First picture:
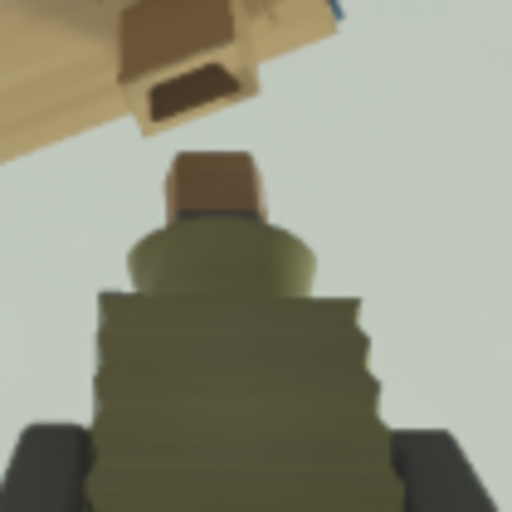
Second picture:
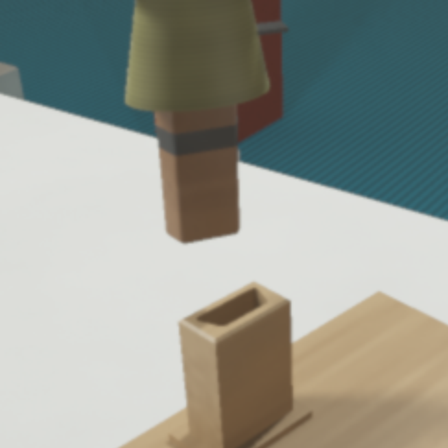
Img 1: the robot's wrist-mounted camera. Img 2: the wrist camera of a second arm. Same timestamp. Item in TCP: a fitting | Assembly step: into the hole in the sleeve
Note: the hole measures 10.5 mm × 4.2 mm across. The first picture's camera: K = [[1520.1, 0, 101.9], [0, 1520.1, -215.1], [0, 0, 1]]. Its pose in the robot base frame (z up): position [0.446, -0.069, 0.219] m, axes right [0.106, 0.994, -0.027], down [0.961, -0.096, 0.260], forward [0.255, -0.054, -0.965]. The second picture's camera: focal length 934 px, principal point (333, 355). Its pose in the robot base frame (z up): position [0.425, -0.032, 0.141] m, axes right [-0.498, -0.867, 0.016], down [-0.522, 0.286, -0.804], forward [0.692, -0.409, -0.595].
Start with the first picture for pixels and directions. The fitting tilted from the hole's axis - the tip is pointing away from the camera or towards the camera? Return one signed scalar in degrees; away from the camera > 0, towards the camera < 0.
1
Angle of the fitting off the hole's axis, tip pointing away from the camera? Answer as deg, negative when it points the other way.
1
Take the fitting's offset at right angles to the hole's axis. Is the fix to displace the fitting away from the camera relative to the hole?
No
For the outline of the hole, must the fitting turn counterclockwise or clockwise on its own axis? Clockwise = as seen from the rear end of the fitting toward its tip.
Counterclockwise
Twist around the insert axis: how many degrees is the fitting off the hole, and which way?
23°, clockwise
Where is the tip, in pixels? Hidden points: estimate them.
(213, 165)
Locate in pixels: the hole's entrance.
(189, 90)
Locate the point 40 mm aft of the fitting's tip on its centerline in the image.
(233, 427)
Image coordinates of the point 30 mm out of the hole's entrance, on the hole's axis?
(199, 249)
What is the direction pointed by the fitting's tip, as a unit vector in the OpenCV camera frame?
[0.03, -0.23, 0.97]
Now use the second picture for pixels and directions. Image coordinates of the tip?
(207, 233)
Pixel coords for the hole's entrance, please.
(235, 308)
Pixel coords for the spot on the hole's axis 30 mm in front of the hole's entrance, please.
(222, 80)
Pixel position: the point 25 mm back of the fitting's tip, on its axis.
(195, 31)
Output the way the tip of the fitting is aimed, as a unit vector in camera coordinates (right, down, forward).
[-0.03, 0.79, 0.61]
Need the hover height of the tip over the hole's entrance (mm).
9.8 mm
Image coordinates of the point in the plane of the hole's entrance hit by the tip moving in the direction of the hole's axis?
(211, 299)
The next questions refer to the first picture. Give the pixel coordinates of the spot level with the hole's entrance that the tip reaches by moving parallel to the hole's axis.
(209, 119)
